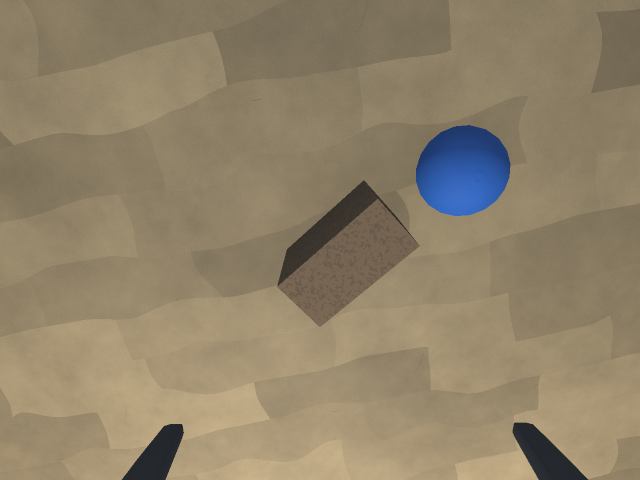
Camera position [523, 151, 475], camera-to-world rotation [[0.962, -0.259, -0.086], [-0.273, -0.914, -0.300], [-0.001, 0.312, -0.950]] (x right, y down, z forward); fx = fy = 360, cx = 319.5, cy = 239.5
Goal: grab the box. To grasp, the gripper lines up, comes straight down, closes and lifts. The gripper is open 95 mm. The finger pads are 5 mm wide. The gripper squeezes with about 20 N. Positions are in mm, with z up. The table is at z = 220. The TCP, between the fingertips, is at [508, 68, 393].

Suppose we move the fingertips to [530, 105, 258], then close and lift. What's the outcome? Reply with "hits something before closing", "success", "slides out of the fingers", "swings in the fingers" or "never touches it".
slides out of the fingers

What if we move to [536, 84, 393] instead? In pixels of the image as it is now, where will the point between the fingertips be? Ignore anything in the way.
[433, 359]

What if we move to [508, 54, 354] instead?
[349, 375]

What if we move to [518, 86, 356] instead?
[355, 302]

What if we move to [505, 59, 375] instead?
[343, 407]

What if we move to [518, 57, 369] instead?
[378, 390]

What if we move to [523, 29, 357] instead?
[401, 421]

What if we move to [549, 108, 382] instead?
[454, 253]
